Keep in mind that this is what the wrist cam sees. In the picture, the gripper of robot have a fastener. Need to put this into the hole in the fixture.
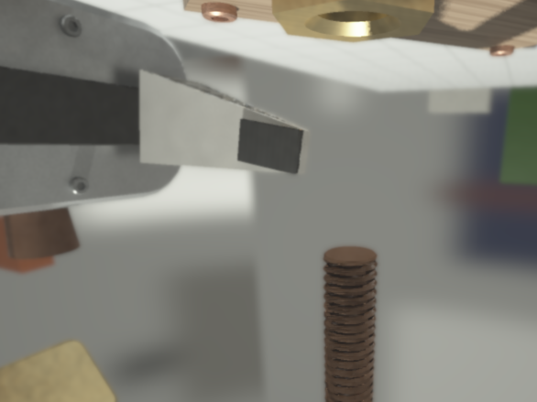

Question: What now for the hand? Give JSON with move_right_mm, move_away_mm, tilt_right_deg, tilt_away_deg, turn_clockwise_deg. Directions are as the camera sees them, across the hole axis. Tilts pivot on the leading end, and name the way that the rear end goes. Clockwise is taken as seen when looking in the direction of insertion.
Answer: {"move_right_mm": 0.3, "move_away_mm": -0.1, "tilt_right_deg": 0, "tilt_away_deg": 0, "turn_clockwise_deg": 0}
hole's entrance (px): [352, 25]
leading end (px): [350, 252]
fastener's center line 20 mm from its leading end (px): [349, 336]
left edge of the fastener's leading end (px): [323, 252]
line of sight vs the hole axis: 77°
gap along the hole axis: 4.3 cm
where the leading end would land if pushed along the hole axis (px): [351, 25]
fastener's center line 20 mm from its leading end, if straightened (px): [350, 336]
